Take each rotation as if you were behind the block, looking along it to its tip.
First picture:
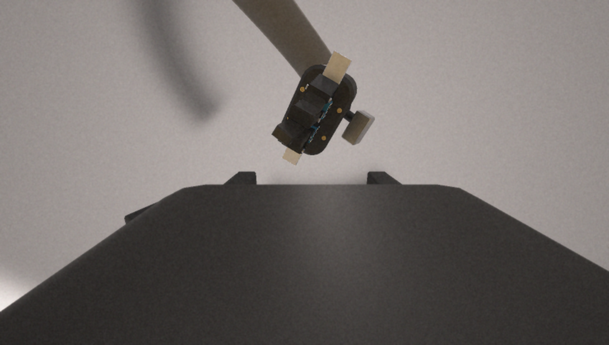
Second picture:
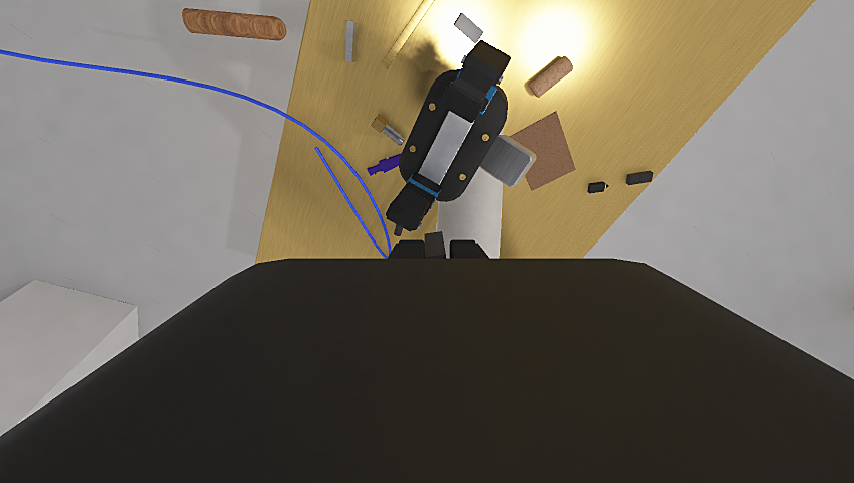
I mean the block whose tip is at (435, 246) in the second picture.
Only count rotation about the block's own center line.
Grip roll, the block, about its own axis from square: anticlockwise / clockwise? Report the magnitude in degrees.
8 deg anticlockwise
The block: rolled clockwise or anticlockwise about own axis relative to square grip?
Anticlockwise
